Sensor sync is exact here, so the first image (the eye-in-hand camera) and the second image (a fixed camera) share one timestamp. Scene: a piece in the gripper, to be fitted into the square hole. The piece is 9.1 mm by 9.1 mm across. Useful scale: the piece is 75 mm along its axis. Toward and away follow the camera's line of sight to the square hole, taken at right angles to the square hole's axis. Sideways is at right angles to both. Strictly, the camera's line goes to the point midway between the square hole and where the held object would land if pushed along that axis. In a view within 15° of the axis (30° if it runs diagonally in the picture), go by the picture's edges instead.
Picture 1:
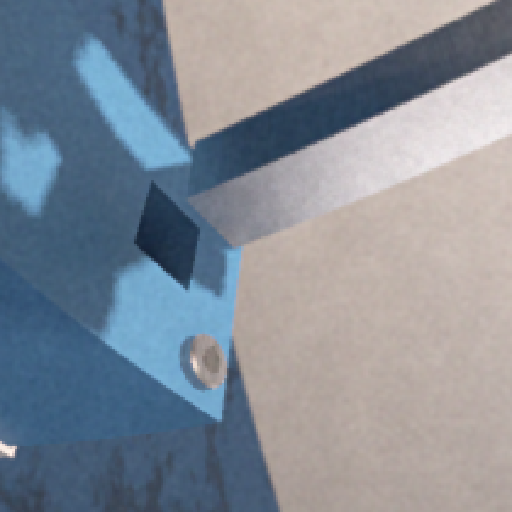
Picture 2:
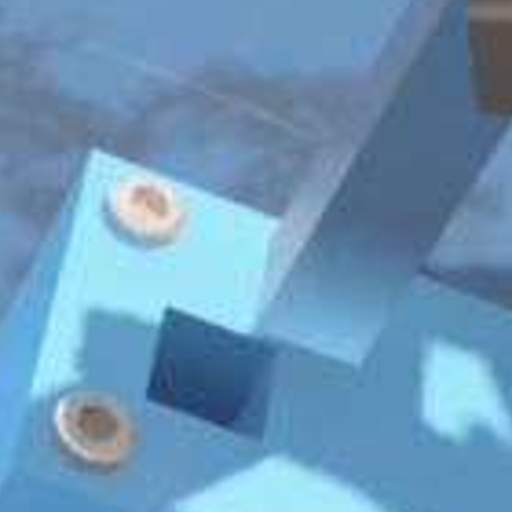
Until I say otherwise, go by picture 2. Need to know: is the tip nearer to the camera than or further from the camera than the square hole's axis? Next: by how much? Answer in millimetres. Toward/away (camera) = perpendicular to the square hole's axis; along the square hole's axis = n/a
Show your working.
Picture 2: tip at (313, 303), square hole at (213, 372)
Picture 1: tip at (214, 194), square hole at (169, 235)
Let g be the gap along the axis, d the offset away from picture 2's camera, and s the offset to the right in picture 2
s ≈ 4.1 mm
In picture 2 it looks 8.8 mm out along the axis: 0.69 g + 0.73 d - 0.01 s = 8.8
In picture 1 it looks 6.3 mm out along the axis: 0.82 g - 0.52 d - 0.25 s = 6.3
Solving: g = 10.4 mm, d = 2.3 mm
So: further, 2.3 mm
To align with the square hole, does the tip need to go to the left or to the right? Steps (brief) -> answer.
Tip at (313, 303), square hole at (213, 372)
Gap along the axis ≈ 10.4 mm
Pushed straight in, it lands at (266, 381)
Its miss has a component of 49.6 px to the right
Scale that way ≈ 12.19 px/mm
Offset = 49.6 / 12.19 = 4.1 mm
So: left
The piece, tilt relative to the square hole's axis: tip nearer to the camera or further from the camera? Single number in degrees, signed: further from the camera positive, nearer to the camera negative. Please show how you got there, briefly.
If it were straight, the piece would be seen about 45° from end-on
It's seen about 42° from end-on
Its back end leans 45 - 42 = 3° nearer to the camera, so its tip points further from the camera
So: 3
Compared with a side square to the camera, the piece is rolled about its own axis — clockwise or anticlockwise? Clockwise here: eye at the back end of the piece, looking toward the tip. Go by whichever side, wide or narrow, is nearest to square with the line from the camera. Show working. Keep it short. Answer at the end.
Across its tip, its midline runs from (261, 285) to (365, 321)
Square to the camera, that would run from (265, 273) to (360, 333)
So it's rolled about 17° anticlockwise
So: anticlockwise
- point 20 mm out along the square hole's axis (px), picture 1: (309, 184)
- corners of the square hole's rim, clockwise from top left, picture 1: (151, 180), (200, 229), (188, 292), (133, 243)
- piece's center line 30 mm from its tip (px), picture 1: (464, 84)
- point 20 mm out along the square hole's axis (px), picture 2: (303, 220)
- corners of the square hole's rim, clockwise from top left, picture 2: (165, 304), (279, 347), (262, 442), (144, 398)
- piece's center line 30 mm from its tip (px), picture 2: (452, 75)
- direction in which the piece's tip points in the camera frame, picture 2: [-0.35, 0.71, 0.62]
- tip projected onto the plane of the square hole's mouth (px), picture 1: (144, 221)
